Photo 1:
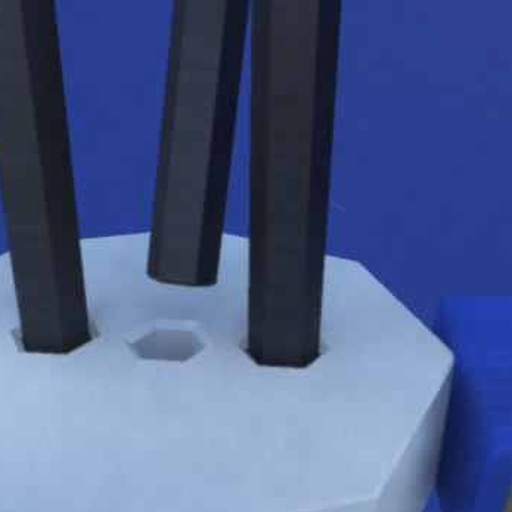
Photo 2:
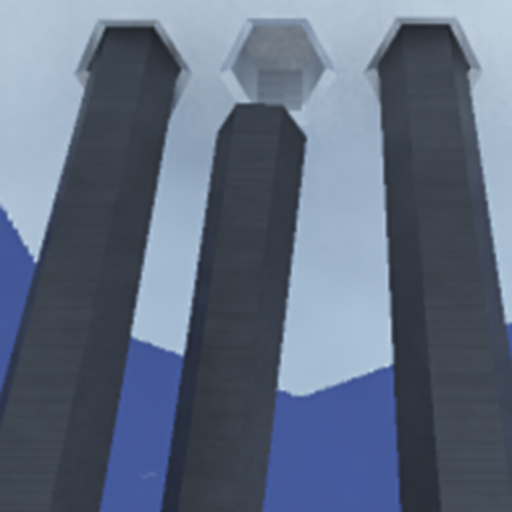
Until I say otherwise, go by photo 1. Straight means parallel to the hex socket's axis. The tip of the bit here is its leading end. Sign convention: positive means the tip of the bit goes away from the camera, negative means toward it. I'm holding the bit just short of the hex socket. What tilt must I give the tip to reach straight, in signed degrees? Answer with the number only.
19

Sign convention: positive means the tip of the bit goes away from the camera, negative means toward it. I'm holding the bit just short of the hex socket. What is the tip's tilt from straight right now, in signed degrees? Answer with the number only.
-19

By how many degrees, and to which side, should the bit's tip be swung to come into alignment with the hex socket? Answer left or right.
8 degrees, right

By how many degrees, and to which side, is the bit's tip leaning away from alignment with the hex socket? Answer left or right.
8 degrees, left

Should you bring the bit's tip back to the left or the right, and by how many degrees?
The right, 8°

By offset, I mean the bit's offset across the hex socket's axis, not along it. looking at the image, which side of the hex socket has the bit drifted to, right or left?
right

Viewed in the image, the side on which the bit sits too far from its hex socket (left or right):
Right

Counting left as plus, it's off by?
-2 mm

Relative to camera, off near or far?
Far

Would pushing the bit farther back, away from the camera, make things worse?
Yes
